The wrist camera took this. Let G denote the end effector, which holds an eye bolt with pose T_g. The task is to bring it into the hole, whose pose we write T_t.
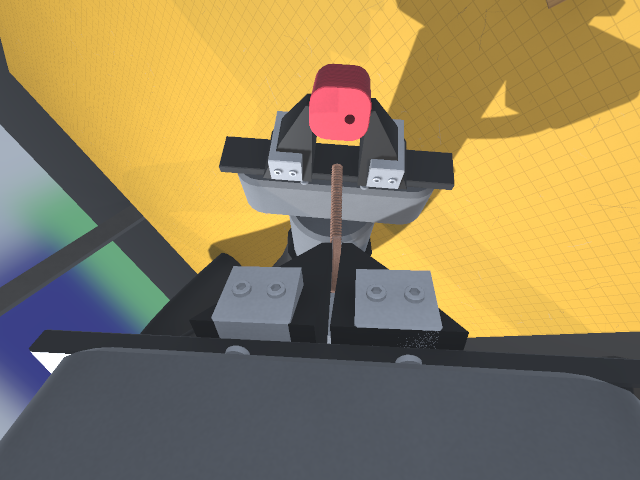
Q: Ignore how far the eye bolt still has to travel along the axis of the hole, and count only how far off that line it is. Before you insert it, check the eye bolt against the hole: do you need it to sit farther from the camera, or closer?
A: Closer

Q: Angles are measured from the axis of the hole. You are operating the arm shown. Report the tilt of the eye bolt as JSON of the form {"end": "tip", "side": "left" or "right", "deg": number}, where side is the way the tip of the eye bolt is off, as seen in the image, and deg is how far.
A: {"end": "tip", "side": "left", "deg": 3}

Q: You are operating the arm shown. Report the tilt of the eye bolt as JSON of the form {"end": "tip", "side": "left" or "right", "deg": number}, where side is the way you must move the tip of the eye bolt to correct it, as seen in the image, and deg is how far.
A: {"end": "tip", "side": "right", "deg": 3}

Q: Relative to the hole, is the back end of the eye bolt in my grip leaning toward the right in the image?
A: Yes

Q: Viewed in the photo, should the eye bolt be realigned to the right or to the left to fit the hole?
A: Right

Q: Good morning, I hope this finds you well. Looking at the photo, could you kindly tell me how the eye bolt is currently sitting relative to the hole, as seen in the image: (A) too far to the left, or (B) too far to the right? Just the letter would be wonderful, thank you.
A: A

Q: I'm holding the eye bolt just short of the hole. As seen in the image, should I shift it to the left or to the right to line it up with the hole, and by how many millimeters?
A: To the right, 4 mm

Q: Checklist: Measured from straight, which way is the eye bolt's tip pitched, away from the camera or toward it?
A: The tip is pitched 21° toward the camera.

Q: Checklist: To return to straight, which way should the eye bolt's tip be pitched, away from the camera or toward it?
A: The tip should be pitched 21° away from the camera.

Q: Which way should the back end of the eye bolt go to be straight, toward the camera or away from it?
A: Toward the camera, by 21°.
